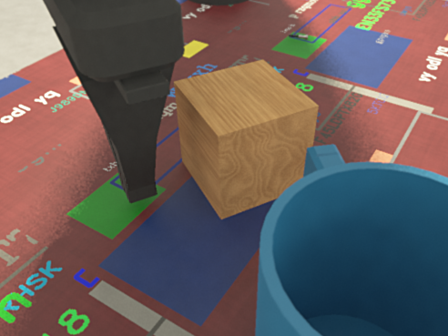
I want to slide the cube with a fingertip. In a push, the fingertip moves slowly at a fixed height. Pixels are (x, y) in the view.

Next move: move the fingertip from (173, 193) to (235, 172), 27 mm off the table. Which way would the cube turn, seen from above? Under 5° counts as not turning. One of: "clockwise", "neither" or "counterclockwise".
counterclockwise
